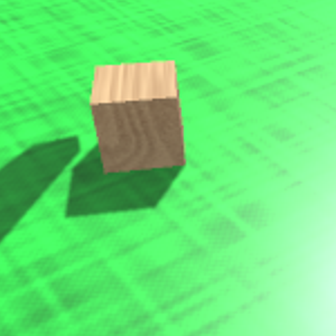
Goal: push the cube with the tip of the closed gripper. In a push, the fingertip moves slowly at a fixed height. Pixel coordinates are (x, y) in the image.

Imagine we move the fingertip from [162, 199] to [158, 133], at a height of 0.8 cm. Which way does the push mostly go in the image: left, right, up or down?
up

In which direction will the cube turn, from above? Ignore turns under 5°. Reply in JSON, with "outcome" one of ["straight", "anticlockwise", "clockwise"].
{"outcome": "anticlockwise"}
